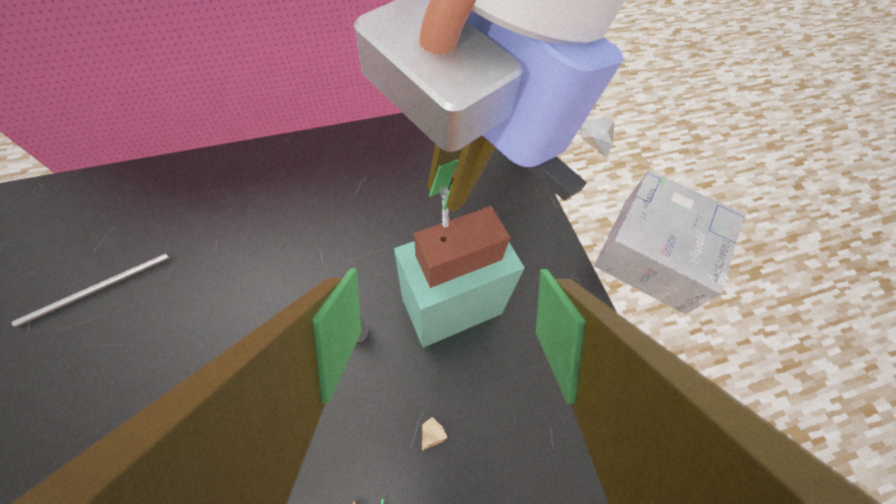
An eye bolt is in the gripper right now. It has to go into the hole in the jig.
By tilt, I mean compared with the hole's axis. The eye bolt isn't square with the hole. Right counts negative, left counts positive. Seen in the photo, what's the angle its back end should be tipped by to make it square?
-2°
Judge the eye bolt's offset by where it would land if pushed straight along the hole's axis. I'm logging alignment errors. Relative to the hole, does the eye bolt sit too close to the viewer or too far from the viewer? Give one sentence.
It sits too far from the viewer.
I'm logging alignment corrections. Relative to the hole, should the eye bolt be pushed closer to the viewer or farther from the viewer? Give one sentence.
It should be pushed closer to the viewer.
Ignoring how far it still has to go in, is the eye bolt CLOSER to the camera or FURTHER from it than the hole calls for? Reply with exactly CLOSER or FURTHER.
FURTHER
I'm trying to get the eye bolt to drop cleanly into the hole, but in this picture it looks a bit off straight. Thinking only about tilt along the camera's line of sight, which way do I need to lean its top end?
Toward the camera
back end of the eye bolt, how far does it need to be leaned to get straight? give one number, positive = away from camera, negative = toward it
-3°
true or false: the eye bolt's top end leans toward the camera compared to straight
false
